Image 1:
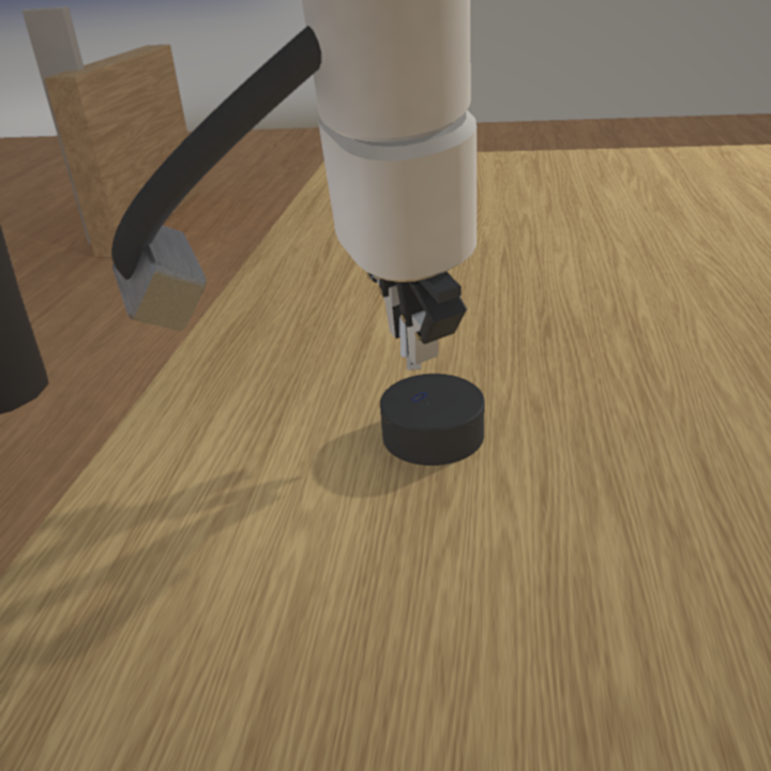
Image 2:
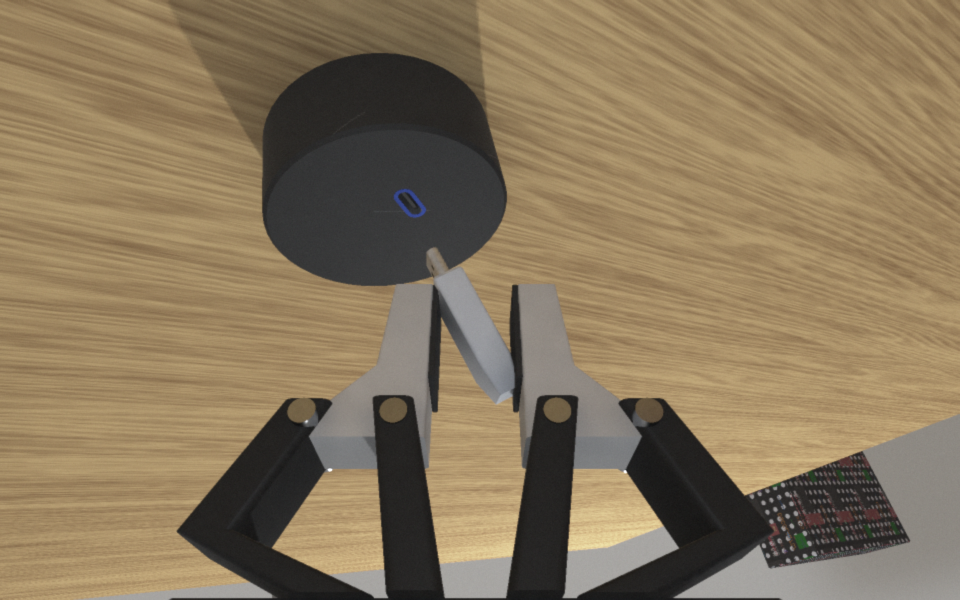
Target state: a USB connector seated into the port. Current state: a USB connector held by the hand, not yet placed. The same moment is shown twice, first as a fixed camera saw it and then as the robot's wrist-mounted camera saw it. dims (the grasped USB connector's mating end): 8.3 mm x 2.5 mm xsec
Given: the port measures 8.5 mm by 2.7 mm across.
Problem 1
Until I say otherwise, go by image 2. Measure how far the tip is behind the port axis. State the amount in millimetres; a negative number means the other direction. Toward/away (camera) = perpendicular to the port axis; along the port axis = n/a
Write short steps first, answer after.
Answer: Image 2: tip at (431, 256), port at (410, 203)
Image 1: tip at (414, 369), port at (419, 397)
Let g be the gap along the axis, d the offset away from image 2's camera, and s the offset to the right in image 2
s ≈ 2.5 mm
In image 2 it looks 11.4 mm out along the axis: 0.75 g + 0.66 d - 0.01 s = 11.4
In image 1 it looks -2.3 mm across the axis (right is positive): 0.89 d - 0.46 s = -2.3
Solving: g = 16.4 mm, d = -1.3 mm
Answer: -1.3
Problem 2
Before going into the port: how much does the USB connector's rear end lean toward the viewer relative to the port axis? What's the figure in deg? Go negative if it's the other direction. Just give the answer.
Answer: -12
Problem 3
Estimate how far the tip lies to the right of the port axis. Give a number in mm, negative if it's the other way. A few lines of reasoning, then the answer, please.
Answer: Tip at (431, 256), port at (410, 203)
Gap along the axis ≈ 16.3 mm
Pushed straight in, it lands at (420, 198)
Its miss has a component of 11.3 px to the right
Scale that way ≈ 4.46 px/mm
Offset = 11.3 / 4.46 = 2.5 mm
Answer: +2.5
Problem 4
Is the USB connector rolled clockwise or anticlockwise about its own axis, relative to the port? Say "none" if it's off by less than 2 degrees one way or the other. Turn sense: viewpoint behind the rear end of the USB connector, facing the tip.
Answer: Clockwise
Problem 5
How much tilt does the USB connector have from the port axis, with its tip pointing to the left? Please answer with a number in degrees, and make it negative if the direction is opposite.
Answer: +17
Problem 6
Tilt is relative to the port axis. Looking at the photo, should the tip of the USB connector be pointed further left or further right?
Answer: It should be pointed further right.
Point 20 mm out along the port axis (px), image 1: (418, 364)
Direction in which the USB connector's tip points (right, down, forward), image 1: [0.01, 0.98, 0.19]
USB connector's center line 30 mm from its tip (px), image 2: (499, 380)
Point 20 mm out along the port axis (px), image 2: (422, 275)
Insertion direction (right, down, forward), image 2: [-0.18, -0.83, 0.52]
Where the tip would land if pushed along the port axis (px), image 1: (415, 395)
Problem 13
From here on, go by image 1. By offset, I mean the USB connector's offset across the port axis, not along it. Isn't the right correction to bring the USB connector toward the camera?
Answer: Yes
